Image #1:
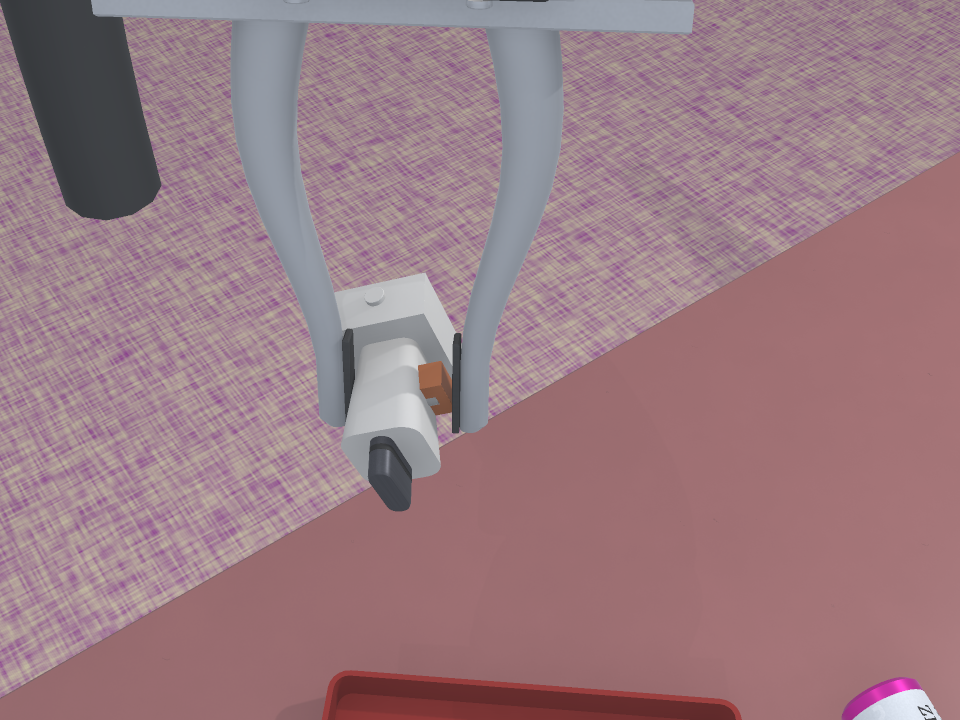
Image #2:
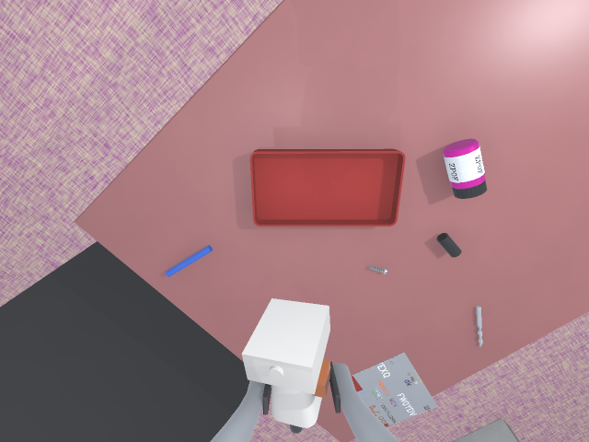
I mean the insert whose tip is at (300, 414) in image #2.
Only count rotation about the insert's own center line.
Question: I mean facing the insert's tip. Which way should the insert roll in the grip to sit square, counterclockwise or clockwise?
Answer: clockwise

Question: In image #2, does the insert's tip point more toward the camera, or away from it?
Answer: away

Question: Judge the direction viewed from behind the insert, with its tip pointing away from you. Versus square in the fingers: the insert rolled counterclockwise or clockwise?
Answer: clockwise

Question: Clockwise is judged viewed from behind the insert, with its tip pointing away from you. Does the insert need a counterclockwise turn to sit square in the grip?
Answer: yes
